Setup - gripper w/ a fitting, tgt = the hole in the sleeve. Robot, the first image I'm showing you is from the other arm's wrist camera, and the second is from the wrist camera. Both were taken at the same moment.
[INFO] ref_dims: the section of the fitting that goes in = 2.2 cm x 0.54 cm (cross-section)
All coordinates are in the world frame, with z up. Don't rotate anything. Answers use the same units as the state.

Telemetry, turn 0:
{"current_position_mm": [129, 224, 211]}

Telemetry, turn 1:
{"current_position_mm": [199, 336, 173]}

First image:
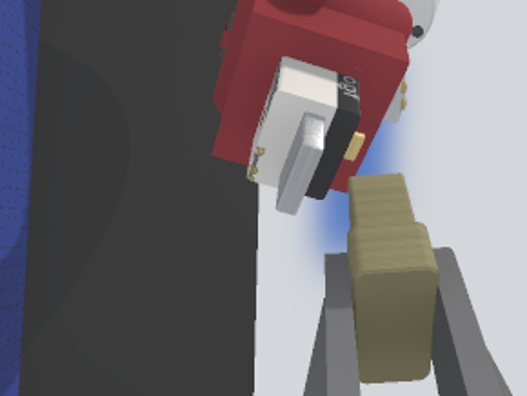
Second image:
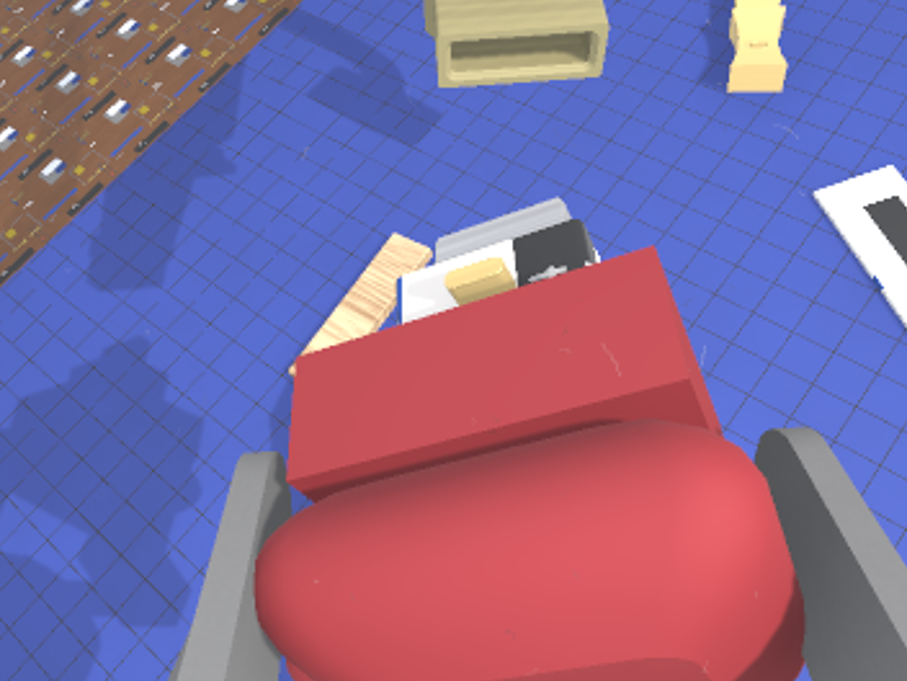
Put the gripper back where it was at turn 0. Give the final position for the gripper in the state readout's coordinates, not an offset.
[129, 224, 211]
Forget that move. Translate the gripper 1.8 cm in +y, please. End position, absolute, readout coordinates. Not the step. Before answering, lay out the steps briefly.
Now at [199, 336, 173]
Move by [0, 18, 0]
x: 199 + 0 = 199
y: 336 + 18 = 354
z: 173 + 0 = 173
Answer: [199, 354, 173]
